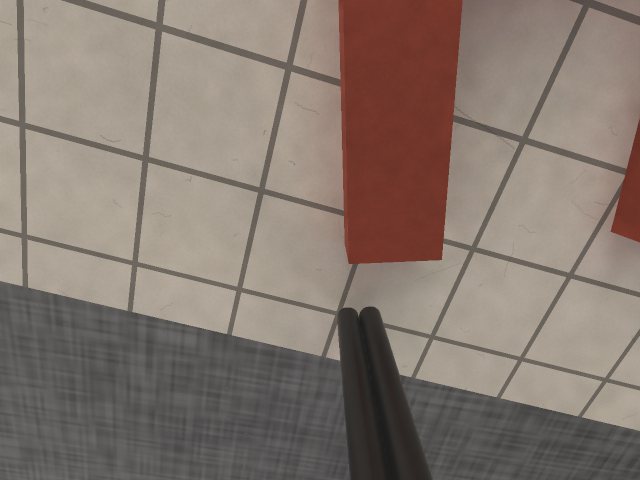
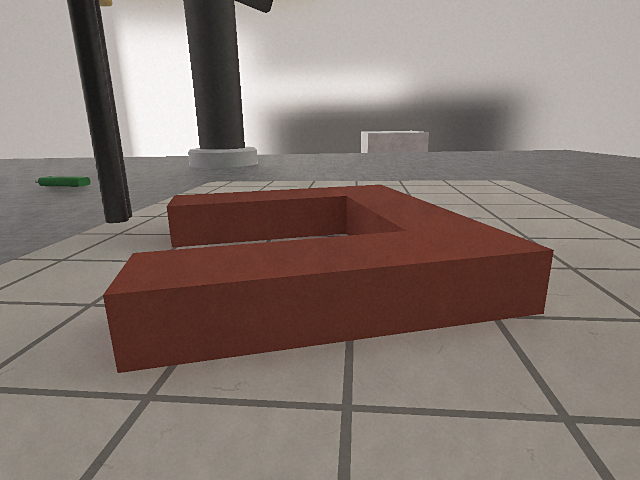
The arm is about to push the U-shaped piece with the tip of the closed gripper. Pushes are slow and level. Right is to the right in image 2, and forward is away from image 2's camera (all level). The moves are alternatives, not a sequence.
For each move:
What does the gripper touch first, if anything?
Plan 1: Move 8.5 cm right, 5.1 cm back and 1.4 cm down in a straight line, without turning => The U-shaped piece
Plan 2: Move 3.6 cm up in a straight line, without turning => Nothing
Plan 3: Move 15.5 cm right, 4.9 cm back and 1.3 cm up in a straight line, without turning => The U-shaped piece
